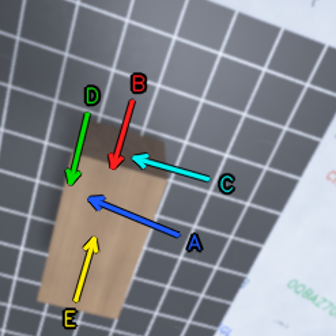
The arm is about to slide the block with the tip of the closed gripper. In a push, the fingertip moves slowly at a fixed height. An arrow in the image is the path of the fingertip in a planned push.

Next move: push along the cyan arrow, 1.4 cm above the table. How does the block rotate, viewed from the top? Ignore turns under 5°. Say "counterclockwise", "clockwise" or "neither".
counterclockwise
